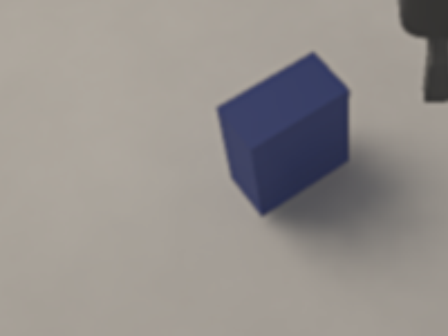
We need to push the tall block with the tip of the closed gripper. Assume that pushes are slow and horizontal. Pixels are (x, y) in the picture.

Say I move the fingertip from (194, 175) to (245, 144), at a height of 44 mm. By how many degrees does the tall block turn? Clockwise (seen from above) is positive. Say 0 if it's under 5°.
0
